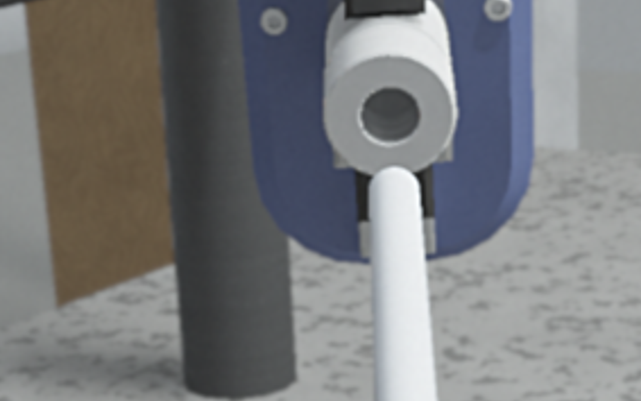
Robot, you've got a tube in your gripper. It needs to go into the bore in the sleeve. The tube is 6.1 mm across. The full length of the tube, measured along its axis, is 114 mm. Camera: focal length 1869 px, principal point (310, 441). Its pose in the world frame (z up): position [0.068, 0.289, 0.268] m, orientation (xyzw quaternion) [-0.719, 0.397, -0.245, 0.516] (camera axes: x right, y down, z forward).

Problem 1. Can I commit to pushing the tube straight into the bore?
Yes. It's lined up and straight, so push it straight in.

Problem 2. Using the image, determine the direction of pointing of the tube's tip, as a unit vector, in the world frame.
[0.83, 0.54, 0.17]

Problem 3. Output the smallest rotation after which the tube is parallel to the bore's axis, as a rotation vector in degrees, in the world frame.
[0, 0, 0]

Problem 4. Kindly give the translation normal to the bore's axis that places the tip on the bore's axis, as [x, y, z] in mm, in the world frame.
[-0.1, 0.0, 0.4]

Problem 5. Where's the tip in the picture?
(393, 190)

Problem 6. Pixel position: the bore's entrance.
(389, 116)

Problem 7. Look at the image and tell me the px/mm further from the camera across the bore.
6.9

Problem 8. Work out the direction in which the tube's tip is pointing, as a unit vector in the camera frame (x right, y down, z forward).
[0.02, -0.50, 0.87]

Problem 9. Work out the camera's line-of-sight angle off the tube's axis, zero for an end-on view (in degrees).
22

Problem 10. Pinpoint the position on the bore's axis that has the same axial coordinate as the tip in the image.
(393, 187)

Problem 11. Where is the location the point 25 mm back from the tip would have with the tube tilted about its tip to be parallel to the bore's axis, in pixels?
(397, 275)

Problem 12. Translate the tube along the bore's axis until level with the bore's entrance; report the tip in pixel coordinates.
(390, 118)
